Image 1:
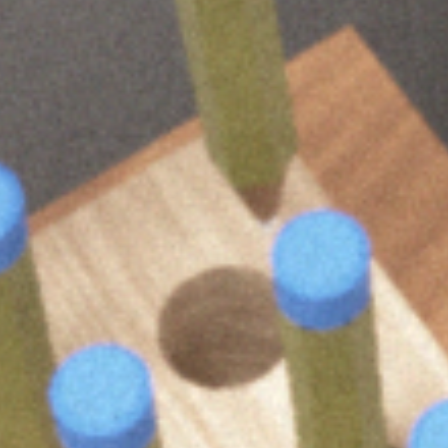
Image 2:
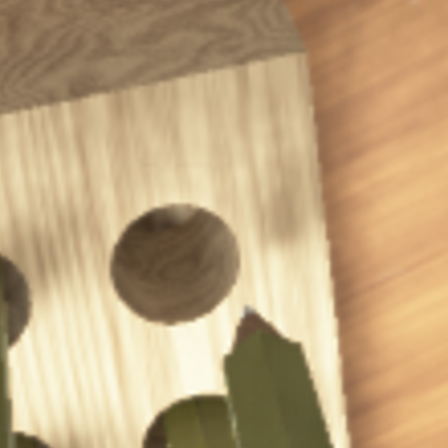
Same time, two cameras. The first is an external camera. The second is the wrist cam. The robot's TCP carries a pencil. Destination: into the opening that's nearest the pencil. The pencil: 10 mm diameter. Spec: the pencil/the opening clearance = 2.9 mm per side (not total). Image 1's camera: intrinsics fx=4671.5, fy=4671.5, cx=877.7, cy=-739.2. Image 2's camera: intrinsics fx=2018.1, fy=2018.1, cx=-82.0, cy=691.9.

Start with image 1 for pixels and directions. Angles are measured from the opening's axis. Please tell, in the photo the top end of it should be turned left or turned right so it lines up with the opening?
right
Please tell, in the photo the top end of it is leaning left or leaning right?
left
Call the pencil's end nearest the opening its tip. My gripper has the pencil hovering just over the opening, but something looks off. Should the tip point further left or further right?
Further left.
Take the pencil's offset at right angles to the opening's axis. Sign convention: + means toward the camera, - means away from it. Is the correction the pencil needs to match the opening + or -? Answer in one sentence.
The correction is +.
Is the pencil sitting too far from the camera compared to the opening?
Yes
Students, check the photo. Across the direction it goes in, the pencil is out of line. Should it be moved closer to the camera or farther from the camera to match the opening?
Closer
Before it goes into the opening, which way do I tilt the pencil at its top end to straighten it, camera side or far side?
Camera side
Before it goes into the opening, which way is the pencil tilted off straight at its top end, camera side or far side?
Far side
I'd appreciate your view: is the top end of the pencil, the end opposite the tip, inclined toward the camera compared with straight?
No
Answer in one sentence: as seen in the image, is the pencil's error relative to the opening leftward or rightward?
Its error is rightward.
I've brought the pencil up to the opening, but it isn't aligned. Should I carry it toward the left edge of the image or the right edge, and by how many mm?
The left edge, 6 mm
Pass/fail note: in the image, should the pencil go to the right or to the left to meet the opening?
To the left
